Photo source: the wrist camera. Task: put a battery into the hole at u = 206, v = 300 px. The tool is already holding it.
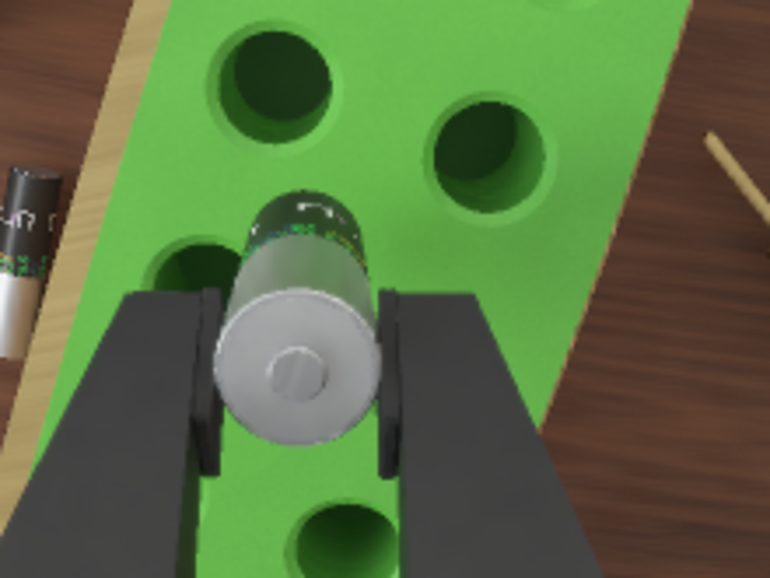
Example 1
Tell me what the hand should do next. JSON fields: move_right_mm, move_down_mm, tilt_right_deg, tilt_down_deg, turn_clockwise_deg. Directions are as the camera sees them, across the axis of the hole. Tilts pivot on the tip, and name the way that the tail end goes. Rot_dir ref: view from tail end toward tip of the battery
{"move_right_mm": -14.2, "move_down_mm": 11.4, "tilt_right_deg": -1, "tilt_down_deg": 0, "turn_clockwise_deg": 0}
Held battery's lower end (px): (305, 246)
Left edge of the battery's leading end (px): (247, 246)
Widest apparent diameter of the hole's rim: 112 px
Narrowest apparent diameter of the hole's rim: 107 px
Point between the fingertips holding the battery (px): (300, 319)
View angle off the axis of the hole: 16°
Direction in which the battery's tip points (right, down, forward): [-0.01, -0.06, 1.00]
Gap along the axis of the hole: 16.4 mm
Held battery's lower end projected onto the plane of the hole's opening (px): (307, 220)
